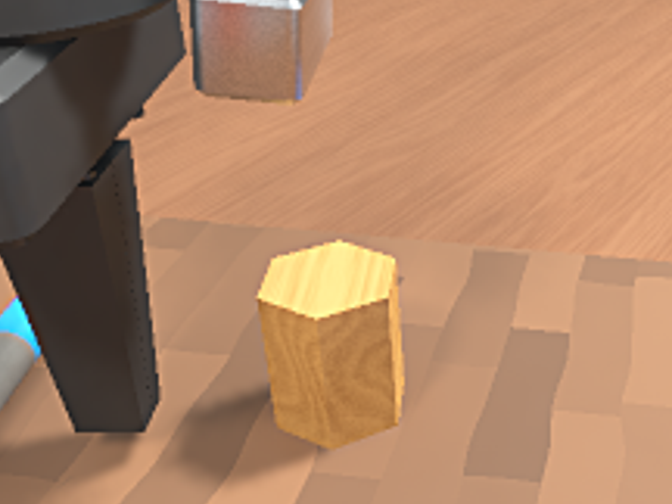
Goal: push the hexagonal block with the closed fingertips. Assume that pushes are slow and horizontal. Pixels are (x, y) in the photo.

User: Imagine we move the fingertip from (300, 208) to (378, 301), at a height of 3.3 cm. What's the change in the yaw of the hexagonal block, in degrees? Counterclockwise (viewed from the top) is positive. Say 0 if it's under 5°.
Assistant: -40
